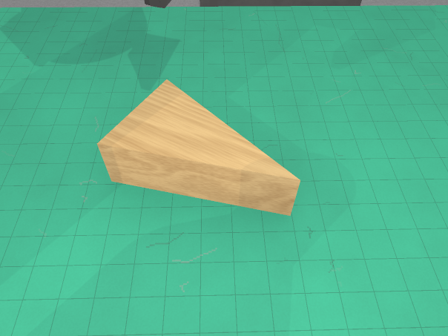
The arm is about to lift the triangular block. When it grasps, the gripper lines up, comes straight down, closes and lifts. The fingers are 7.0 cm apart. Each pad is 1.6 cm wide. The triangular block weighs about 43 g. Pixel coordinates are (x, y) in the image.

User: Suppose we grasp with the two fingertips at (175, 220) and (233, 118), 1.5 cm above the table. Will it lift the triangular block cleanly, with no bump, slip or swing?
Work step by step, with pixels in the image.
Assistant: Way in: clear.
The fingers overlap it by 1.4 cm from their tips.
Width at the pads: 3.2 cm
Once gripped, the pads press on it about 15° from head-on.
Weight: about 43 g
Center of mass: (186, 150), 1.4 cm horizontally from the middle of where it's gripped
The pads can hold that.
Answer: Yes.
